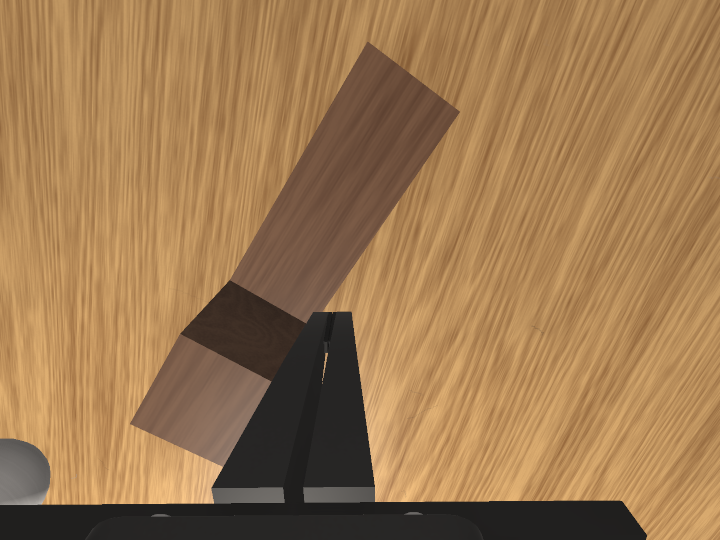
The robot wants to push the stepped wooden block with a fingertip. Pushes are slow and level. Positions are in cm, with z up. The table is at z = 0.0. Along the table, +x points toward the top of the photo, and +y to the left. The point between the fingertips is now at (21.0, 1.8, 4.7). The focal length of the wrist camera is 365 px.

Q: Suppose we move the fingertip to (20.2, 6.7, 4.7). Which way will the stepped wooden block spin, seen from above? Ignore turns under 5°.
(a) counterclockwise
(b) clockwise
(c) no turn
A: c

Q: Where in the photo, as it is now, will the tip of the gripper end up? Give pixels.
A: (204, 335)
